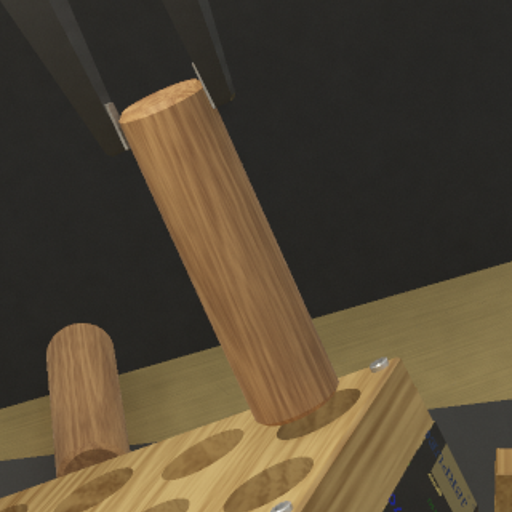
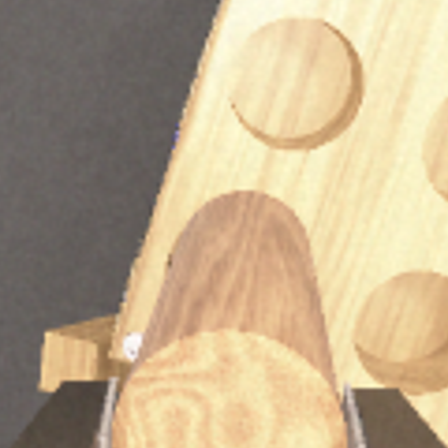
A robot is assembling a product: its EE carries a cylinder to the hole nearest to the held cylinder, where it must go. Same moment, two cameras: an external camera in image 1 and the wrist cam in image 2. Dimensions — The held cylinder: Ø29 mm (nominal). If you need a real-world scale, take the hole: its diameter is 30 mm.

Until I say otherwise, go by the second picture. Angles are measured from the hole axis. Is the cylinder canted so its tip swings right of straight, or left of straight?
Right

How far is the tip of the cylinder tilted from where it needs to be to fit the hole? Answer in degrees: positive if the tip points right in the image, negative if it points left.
+3°

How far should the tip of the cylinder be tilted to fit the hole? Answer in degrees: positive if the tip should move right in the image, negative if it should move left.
-3°

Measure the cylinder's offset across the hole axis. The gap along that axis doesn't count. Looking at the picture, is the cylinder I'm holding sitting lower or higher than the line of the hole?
higher

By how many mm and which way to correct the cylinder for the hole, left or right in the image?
2.8 mm left

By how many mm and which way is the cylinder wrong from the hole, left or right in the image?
2.8 mm right
